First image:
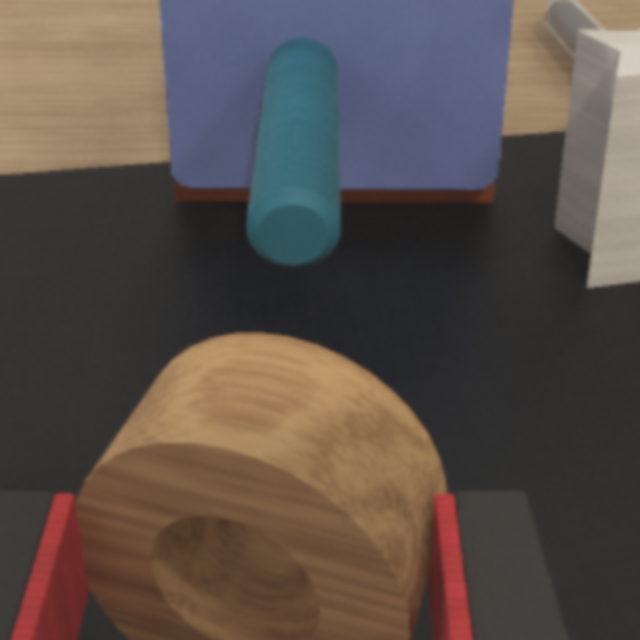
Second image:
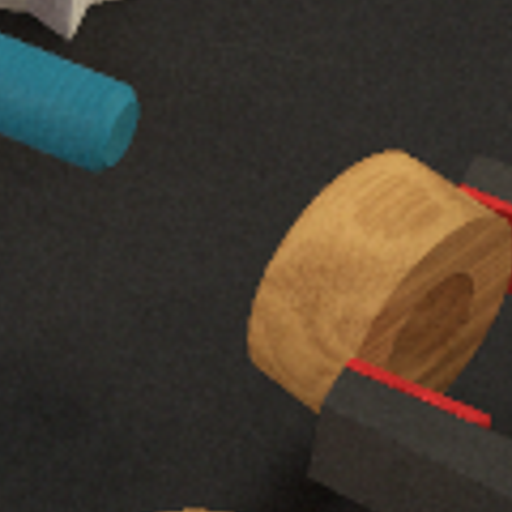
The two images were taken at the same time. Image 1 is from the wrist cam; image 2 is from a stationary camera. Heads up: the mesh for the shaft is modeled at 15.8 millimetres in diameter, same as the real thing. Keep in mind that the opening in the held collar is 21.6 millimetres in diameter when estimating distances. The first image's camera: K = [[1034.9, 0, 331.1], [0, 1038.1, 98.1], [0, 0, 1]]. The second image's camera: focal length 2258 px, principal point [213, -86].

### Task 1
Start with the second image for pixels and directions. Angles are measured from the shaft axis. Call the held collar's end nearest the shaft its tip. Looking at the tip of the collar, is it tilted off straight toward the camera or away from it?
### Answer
Away
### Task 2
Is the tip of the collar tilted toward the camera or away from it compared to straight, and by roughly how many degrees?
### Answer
Away from the camera, 13.4°
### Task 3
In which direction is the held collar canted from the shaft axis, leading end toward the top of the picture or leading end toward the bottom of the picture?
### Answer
up
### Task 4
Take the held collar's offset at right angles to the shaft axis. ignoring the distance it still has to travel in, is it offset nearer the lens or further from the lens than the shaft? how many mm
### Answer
further from the lens, 7.4 mm
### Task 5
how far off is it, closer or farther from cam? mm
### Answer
farther, 7.4 mm
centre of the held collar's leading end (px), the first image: [291, 463]
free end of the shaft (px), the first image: [293, 235]
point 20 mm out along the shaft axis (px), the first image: [288, 310]
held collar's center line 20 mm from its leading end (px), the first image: [234, 583]
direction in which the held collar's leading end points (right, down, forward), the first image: [0.30, -0.41, 0.86]
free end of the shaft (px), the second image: [122, 133]
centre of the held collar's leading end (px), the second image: [336, 262]
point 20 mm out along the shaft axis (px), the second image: [228, 177]
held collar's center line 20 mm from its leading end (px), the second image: [429, 329]
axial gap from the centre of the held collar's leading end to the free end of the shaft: 40.7 mm
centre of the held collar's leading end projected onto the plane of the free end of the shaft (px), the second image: [120, 172]
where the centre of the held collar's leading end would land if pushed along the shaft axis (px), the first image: [299, 282]
